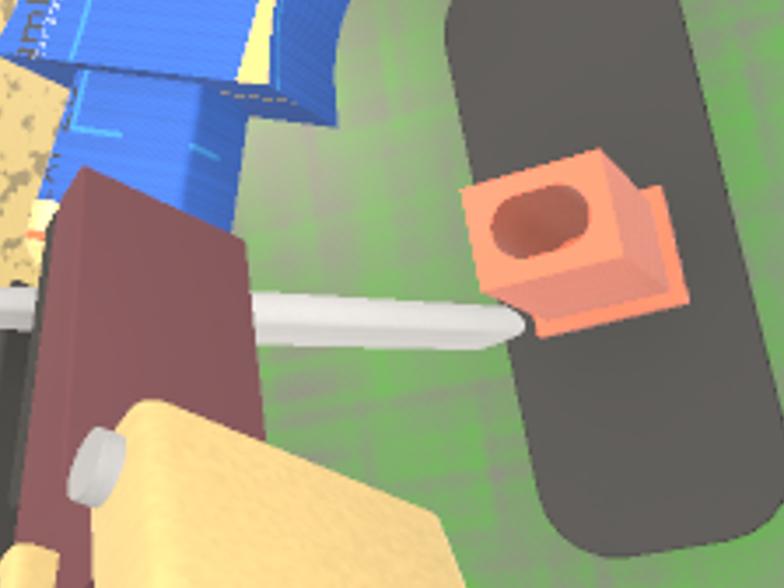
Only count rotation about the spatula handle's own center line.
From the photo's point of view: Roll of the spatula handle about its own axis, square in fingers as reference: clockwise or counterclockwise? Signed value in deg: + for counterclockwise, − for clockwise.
-21
